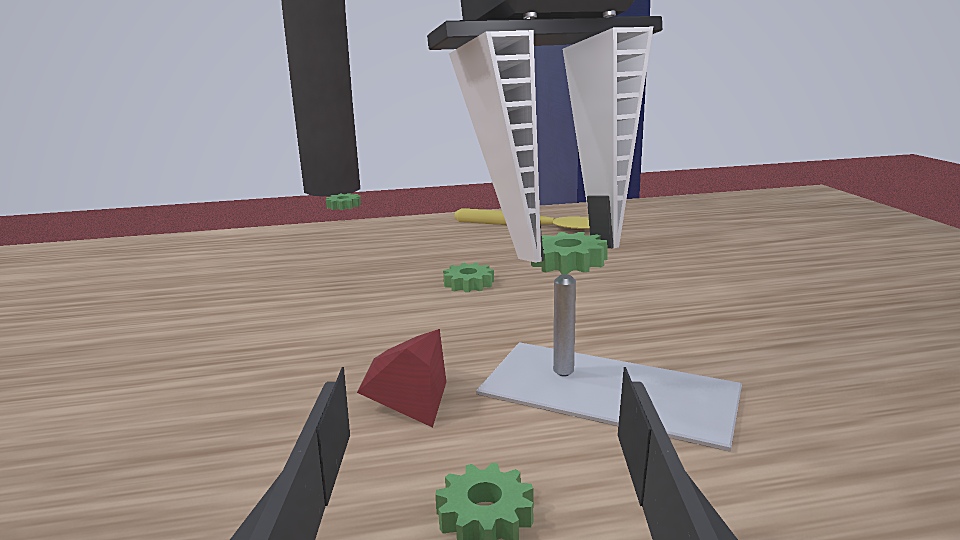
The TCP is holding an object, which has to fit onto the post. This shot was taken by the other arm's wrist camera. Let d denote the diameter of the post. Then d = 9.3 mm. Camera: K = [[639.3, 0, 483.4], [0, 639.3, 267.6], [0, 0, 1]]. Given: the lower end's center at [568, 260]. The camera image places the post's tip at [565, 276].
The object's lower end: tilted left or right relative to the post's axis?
right
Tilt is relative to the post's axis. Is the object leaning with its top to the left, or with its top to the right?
Top to the left
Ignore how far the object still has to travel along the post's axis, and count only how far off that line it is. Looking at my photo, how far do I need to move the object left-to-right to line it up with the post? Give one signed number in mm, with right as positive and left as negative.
-1.3 mm
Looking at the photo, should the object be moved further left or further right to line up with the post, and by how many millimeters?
Further left, 1.3 mm
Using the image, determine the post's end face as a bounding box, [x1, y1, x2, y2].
[558, 274, 571, 278]
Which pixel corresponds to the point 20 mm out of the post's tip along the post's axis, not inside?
[565, 231]
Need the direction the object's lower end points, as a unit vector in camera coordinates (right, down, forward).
[0.08, 0.94, 0.33]
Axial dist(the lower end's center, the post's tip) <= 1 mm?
no
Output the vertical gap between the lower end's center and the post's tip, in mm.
7.2
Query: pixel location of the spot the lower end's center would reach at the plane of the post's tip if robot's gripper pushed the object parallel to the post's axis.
[568, 277]
